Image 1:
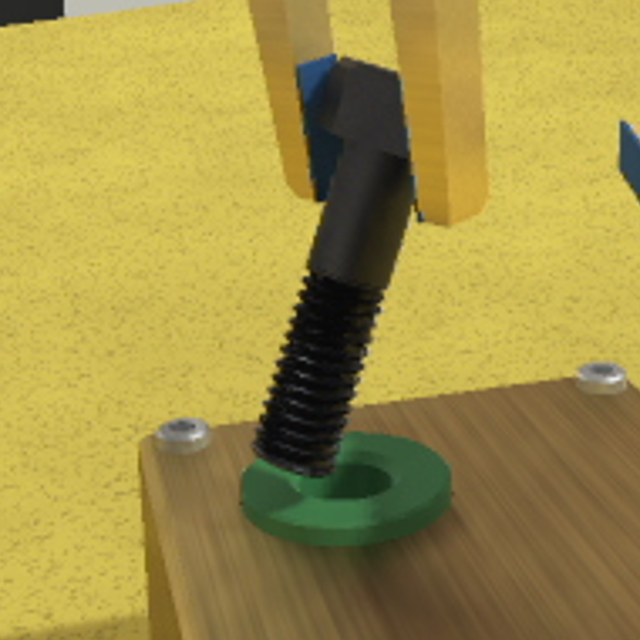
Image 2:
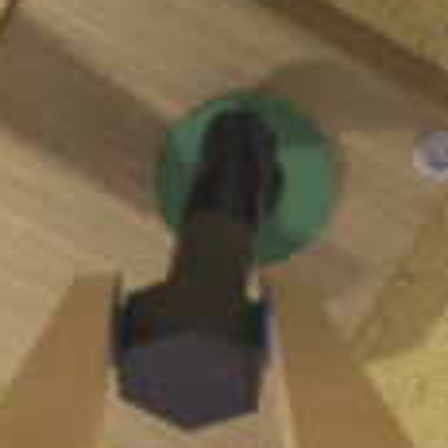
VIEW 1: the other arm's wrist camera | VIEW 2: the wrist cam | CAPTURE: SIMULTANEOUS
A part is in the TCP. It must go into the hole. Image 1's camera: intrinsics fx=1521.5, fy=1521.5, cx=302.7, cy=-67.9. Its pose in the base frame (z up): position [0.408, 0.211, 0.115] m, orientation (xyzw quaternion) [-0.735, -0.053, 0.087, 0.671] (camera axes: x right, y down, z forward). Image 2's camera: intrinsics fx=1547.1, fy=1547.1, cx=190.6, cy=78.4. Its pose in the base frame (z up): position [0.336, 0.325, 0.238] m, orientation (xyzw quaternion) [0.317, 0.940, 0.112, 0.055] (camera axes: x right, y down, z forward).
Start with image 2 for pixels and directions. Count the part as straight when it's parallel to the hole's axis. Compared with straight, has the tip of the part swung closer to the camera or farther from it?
closer

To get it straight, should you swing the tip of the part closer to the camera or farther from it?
farther

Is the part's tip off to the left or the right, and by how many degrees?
The right, 8°

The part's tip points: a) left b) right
b

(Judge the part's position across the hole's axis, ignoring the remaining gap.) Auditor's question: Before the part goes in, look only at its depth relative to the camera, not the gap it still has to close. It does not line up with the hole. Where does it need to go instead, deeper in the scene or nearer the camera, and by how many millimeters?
Deeper in the scene, 8 mm

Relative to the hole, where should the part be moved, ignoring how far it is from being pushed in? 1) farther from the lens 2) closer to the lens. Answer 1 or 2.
1
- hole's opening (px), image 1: (344, 474)
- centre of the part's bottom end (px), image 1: (290, 460)
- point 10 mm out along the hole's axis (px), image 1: (340, 391)
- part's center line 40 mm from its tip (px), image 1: (395, 117)
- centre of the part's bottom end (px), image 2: (240, 135)
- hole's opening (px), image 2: (244, 185)
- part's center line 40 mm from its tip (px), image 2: (191, 350)
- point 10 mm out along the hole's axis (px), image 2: (244, 209)
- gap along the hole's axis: 5 mm
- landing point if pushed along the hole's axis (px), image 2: (241, 125)
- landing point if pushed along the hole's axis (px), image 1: (293, 500)

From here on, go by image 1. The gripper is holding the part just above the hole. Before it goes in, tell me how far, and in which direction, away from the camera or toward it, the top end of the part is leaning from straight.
8 degrees, away from the camera

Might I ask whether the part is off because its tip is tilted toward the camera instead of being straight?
Yes
